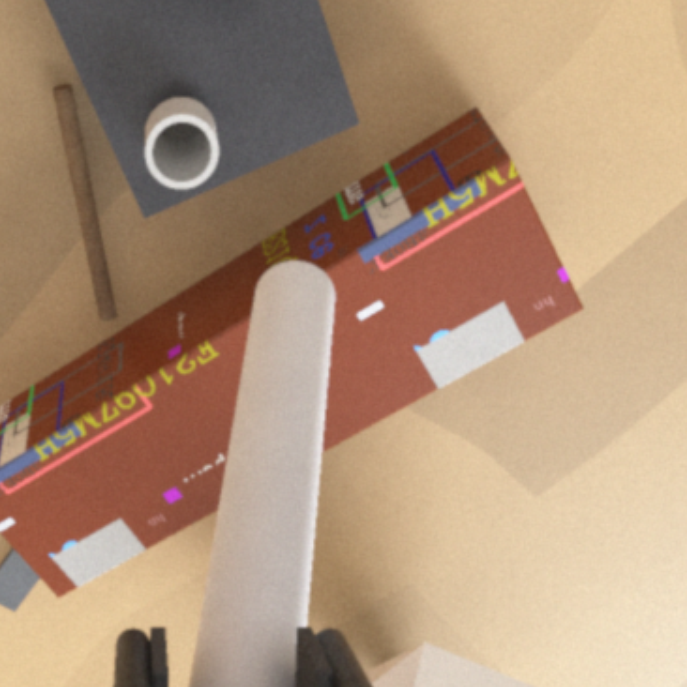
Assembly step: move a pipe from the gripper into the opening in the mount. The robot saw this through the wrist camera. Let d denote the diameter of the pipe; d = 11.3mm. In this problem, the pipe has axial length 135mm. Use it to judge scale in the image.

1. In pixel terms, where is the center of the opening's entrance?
(181, 152)
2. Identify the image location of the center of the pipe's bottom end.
(294, 297)
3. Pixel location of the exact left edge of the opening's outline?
(152, 157)
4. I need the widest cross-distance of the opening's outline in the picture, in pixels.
61
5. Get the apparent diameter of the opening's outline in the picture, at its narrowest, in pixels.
59
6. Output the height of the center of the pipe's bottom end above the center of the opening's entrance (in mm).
85.6
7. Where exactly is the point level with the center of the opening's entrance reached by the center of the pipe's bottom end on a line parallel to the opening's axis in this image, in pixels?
(253, 110)
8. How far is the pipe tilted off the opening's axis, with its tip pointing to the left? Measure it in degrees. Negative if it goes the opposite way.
-10
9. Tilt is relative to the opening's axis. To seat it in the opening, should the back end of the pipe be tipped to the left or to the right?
right
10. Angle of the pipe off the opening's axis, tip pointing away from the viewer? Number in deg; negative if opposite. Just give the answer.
-5
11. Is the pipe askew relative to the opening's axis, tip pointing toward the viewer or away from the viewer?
toward
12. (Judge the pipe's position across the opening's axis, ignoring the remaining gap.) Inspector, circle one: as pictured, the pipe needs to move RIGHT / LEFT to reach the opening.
Left
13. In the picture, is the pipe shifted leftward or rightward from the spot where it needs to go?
It's shifted rightward.
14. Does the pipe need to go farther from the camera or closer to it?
Farther from the camera, by 5.3 mm.
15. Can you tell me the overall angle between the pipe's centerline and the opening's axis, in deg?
11
